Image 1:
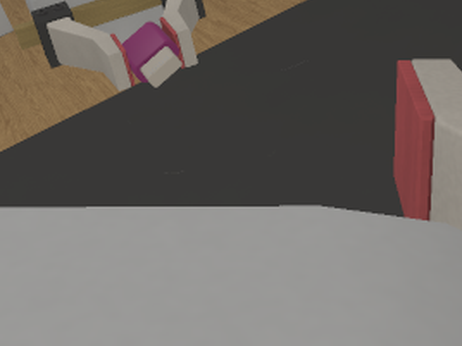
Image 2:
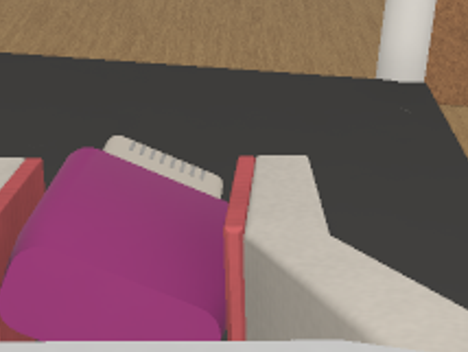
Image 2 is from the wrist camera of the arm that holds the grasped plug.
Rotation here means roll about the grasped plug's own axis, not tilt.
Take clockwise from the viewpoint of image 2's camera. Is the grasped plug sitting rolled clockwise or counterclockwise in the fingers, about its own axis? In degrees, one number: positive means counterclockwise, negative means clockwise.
-25
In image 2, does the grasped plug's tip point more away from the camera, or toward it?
Away
